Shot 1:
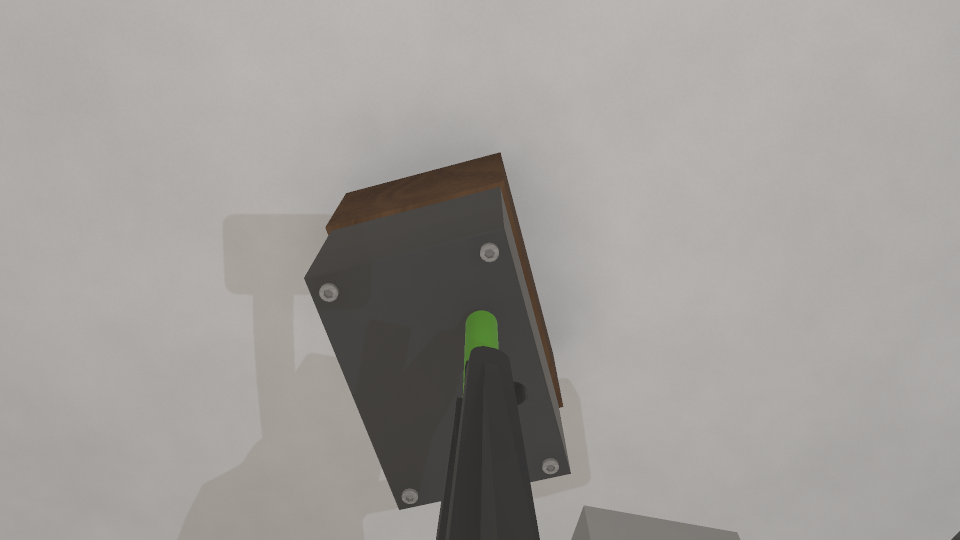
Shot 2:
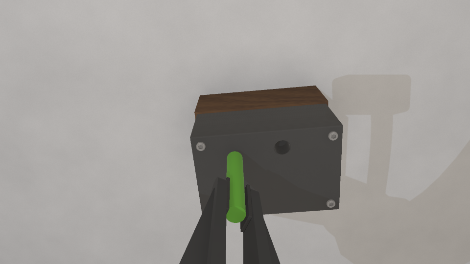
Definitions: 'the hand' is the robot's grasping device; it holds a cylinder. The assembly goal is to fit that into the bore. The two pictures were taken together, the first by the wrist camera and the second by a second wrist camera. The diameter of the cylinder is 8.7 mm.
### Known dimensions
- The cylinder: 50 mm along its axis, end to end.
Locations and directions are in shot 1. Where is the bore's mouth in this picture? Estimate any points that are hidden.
(511, 394)

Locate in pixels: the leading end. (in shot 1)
(481, 324)

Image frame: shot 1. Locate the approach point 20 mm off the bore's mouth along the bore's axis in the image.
(515, 437)

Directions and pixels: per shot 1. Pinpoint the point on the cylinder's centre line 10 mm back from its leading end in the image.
(481, 342)

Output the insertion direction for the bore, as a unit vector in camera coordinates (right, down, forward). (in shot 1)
[0.00, -0.40, 0.92]

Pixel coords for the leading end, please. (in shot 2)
(234, 158)

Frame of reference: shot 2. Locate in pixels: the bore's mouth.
(282, 147)

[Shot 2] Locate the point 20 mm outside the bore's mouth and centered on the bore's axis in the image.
(287, 165)

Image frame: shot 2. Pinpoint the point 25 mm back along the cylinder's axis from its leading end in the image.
(235, 182)

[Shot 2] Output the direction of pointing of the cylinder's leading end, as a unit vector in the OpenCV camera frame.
[-0.01, -0.40, 0.92]

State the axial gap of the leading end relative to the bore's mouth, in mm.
4

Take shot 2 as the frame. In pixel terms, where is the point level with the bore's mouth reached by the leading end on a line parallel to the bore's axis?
(234, 154)

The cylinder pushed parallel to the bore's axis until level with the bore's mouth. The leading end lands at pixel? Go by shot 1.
(481, 317)

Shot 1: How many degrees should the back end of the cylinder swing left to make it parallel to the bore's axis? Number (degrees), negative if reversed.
0

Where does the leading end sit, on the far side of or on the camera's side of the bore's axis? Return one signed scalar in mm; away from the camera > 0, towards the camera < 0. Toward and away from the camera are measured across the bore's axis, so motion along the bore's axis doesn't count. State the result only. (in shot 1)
-26

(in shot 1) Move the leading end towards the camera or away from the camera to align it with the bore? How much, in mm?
26 mm away
